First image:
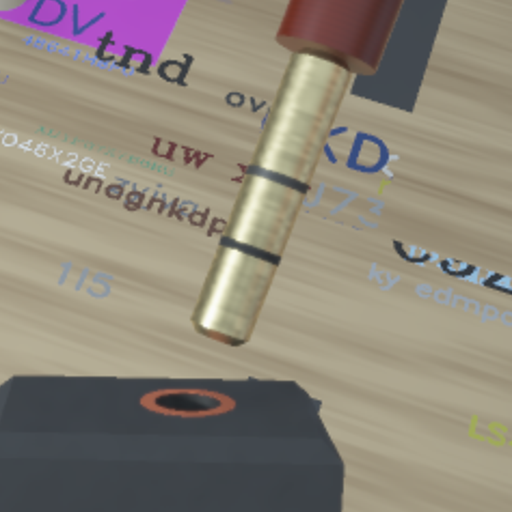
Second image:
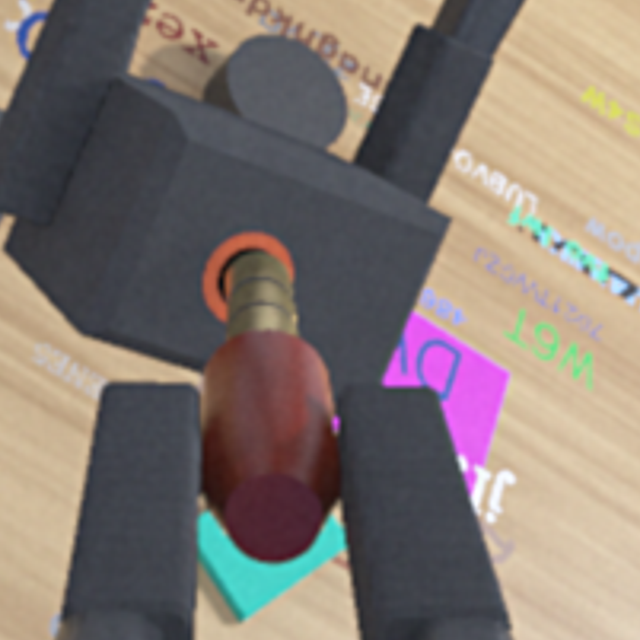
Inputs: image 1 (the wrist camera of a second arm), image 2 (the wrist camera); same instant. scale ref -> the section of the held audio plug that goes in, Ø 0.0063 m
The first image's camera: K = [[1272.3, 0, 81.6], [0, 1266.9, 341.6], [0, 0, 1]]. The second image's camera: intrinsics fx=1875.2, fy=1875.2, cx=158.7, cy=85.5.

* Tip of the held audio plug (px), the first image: (216, 339)
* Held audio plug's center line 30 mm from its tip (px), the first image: (324, 55)
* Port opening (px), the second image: (248, 279)
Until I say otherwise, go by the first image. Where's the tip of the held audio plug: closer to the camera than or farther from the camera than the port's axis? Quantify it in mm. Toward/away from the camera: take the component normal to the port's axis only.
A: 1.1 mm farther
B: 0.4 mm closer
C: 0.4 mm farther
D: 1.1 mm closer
D
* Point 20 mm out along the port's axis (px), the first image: (194, 209)
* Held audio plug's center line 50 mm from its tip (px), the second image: (271, 488)
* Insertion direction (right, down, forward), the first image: [-0.01, 0.97, 0.24]
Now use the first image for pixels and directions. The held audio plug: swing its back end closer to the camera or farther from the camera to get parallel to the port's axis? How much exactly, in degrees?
Closer, 10 degrees
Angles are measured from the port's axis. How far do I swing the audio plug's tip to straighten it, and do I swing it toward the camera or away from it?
10°, away from the camera
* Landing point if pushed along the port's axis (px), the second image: (231, 260)
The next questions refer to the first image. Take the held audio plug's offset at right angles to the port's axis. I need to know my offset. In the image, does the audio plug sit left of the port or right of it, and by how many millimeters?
Right of it, 2.6 mm
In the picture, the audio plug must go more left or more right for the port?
More left
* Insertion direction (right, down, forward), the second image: [-0.33, -0.19, 0.93]
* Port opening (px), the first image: (187, 402)
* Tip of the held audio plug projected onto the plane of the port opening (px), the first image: (213, 406)
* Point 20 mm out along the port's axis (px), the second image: (329, 342)
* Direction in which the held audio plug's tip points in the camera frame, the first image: [-0.35, 0.93, 0.10]
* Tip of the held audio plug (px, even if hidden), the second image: (258, 280)
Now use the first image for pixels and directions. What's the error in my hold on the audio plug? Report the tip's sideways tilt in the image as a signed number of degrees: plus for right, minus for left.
-19°
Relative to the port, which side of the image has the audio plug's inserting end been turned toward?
Left
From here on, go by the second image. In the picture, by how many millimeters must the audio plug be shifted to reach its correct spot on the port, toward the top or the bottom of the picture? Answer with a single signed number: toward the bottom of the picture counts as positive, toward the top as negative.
+2.2 mm
